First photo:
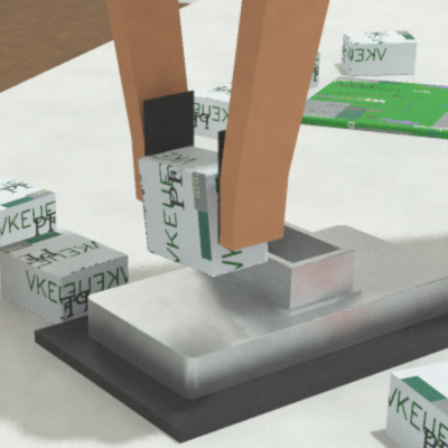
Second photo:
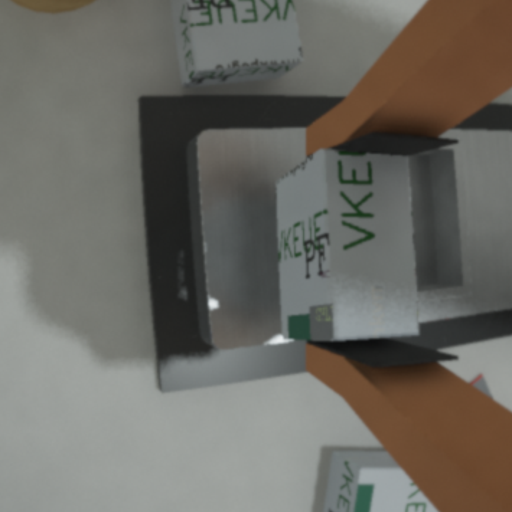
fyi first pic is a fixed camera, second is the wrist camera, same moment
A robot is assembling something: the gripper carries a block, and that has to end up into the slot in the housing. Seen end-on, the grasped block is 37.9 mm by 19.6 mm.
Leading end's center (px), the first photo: (206, 257)
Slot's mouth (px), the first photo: (277, 238)
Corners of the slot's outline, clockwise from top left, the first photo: (215, 228), (262, 216), (342, 248), (292, 263)
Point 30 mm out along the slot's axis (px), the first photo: (281, 150)
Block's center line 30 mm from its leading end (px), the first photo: (198, 162)
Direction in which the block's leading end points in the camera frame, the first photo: [0.13, 0.93, 0.35]
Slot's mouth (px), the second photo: (428, 219)
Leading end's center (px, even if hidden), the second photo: (316, 259)
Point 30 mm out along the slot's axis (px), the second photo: (497, 213)
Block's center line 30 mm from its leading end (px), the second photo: (370, 243)
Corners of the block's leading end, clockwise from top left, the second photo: (277, 184), (347, 186), (355, 333), (283, 337)
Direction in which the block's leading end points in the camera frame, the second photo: [-0.37, 0.12, 0.92]
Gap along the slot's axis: 4.5 mm
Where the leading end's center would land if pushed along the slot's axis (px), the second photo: (309, 259)
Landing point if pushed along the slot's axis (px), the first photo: (205, 270)
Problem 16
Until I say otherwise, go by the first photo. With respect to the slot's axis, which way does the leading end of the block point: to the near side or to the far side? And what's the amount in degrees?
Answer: Near side, 5°
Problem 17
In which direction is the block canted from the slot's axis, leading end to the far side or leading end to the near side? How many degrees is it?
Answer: Near side, 5°
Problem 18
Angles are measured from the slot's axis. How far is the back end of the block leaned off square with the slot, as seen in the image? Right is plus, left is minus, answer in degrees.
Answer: -6°
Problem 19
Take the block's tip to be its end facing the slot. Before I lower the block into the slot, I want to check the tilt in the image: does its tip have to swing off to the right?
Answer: No
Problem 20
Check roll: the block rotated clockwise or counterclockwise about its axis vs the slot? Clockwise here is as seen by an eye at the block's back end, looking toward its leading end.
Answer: Clockwise
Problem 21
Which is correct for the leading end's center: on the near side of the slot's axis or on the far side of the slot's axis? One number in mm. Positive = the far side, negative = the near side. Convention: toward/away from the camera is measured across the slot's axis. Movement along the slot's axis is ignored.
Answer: -29.0
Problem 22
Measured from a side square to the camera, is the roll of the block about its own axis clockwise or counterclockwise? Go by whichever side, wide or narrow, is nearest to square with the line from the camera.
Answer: Counterclockwise
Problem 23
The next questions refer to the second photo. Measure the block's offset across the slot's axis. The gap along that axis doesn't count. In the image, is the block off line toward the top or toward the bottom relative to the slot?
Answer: Toward the bottom
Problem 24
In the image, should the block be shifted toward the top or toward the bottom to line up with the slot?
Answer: Toward the top
